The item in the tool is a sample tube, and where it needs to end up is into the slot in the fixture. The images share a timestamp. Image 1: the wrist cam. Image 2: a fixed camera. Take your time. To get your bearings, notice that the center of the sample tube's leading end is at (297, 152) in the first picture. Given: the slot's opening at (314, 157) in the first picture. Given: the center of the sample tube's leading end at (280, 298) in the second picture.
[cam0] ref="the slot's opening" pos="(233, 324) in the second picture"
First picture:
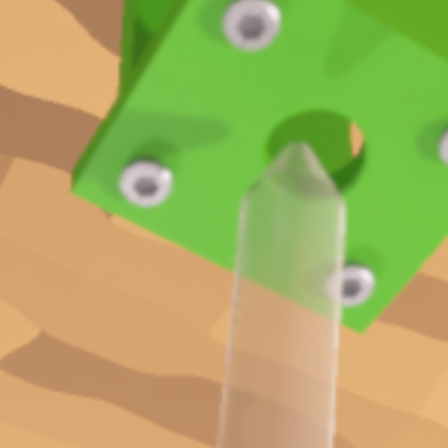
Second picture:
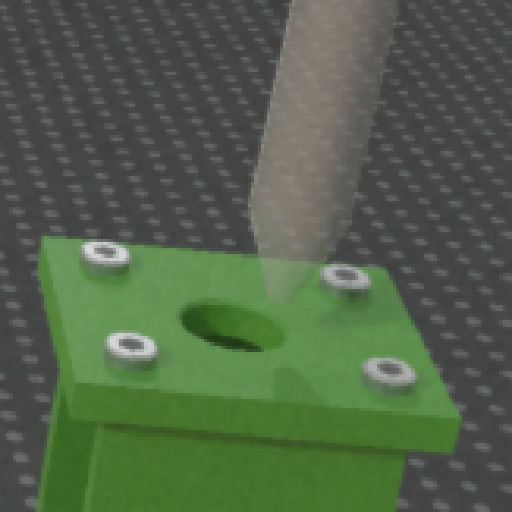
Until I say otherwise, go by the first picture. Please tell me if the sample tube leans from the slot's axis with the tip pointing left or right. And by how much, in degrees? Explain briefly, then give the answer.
Tip at (297, 152)
30 mm back along its center line: (279, 389)
If it were straight, that would be at (305, 380)
The difference has a component of 27.1 px left
At about 12.1 px/mm, that's 27.1 / 12.1 = 2.2 mm
Its tail end leans asin(2.2 / 30) = 4° that way, so its tip points right
=> 4° right
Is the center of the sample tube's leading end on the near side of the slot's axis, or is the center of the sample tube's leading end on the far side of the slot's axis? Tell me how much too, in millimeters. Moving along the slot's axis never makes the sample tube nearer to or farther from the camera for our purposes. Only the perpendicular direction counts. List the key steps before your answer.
The first picture: tip at (297, 152), slot at (314, 157)
The second picture: tip at (280, 298), slot at (233, 324)
Let g be the gap along the axis, d the offset away from the first picture's camera, and s the offset to the right in the first picture
s ≈ -1.6 mm
In the first picture it looks -0.5 mm out along the axis: 0.59 g + 0.81 d + 0.01 s = -0.5
In the second picture it looks 3.2 mm out along the axis: 0.9 g + 0.28 d - 0.33 s = 3.2
Solving: g = 4.1 mm, d = -3.6 mm
=> 3.6 mm to the near side
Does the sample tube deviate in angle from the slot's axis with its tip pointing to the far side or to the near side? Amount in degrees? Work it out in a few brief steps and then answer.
If it were straight, the sample tube would be seen about 36° from end-on
It's seen about 38° from end-on
Its tail end leans 38 - 36 = 2° to the far side, so its tip points to the near side
=> 2° to the near side
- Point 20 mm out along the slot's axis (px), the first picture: (321, 298)
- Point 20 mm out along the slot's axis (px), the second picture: (269, 129)
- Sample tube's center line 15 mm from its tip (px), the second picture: (313, 147)
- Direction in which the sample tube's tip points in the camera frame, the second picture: [-0.16, 0.95, 0.25]
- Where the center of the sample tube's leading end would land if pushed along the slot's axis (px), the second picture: (272, 337)
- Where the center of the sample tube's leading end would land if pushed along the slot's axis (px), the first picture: (296, 125)
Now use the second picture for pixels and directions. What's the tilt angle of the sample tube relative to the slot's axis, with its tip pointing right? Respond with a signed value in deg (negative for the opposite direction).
-1
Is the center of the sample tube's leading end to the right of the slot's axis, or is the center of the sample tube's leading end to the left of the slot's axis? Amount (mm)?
3.8 mm right
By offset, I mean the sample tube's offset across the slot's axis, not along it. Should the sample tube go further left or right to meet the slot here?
left
